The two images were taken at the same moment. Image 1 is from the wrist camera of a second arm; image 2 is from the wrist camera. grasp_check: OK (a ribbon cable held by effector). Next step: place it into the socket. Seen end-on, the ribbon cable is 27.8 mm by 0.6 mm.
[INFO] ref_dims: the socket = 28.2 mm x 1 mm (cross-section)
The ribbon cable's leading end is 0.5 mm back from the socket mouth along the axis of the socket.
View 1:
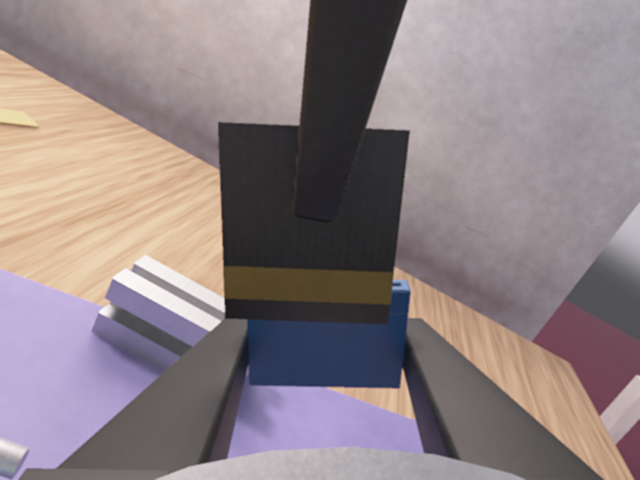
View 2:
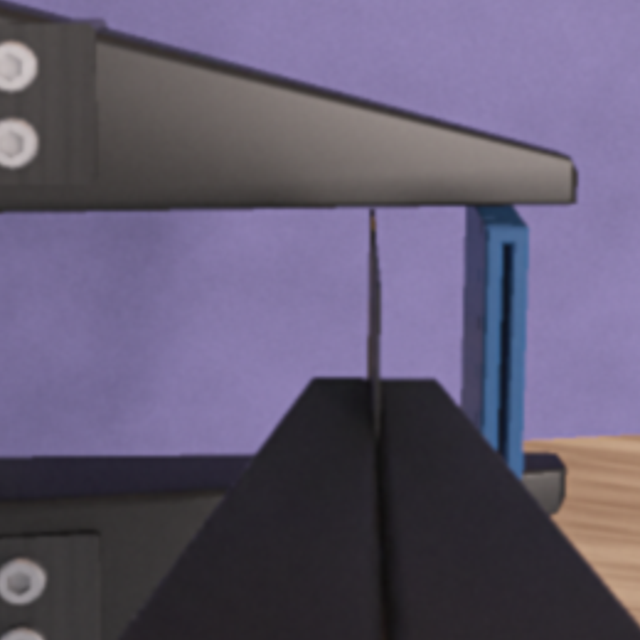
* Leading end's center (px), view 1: (306,320)
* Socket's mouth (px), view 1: (328,283)
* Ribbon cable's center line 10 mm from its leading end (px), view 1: (308,268)
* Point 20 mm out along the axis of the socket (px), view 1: (332,185)
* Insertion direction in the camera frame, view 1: [-0.03, 0.91, 0.41]
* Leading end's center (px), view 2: (370,336)
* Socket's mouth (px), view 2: (504,372)
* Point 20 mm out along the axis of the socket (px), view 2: (529,437)
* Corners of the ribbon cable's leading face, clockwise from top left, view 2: (369,214), (374,214), (371,455), (365,455)
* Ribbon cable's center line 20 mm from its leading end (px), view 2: (373,400)
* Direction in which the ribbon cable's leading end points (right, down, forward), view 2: [-0.02, -0.15, 0.99]
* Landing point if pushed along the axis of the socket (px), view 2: (370,335)
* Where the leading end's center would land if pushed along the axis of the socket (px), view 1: (306,323)
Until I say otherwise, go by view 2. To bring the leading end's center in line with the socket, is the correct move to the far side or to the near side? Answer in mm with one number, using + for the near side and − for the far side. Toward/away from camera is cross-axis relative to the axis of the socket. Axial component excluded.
-7
